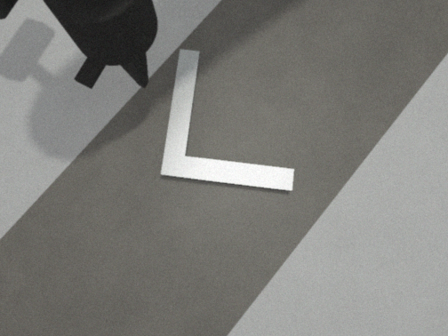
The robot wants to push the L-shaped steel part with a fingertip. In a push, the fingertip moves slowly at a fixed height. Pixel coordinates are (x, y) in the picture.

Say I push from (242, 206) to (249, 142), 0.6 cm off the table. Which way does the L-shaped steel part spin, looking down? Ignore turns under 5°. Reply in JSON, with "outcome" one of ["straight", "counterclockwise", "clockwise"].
{"outcome": "counterclockwise"}
